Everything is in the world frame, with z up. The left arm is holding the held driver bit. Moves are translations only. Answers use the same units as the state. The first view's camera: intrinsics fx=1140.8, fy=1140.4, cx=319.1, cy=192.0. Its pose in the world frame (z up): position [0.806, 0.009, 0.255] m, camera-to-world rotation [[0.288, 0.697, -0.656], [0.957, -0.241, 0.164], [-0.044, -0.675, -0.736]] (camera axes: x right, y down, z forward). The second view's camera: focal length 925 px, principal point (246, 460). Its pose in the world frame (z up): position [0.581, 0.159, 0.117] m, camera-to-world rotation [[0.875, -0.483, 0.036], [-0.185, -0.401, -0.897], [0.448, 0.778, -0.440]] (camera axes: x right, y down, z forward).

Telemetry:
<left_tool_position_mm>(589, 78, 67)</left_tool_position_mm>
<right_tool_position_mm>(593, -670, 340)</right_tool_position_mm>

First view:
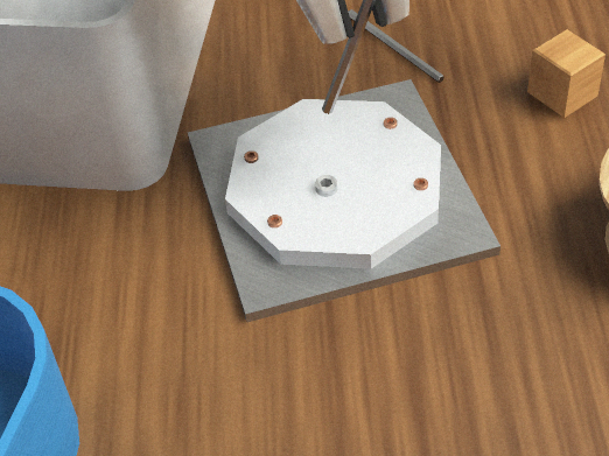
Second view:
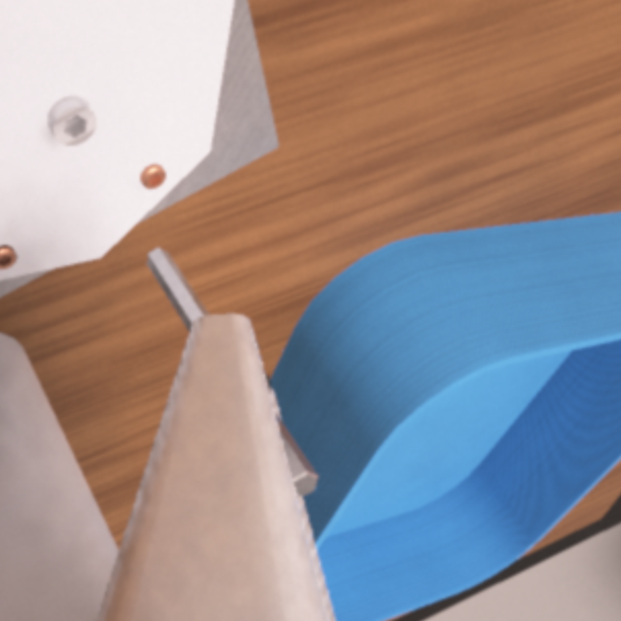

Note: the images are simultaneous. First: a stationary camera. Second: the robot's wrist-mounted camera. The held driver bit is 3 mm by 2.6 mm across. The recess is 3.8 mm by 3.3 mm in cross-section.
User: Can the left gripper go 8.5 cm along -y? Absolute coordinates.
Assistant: (589, -7, 67)
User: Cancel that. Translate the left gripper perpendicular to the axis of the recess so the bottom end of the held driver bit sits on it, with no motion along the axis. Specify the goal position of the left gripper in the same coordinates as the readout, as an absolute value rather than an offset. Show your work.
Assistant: Now at (589, 78, 67)
Move by (0, -1, 0)
x: 589 + 0 = 589
y: 78 - 1 = 77
z: 67 + 0 = 67
Answer: (589, 77, 67)
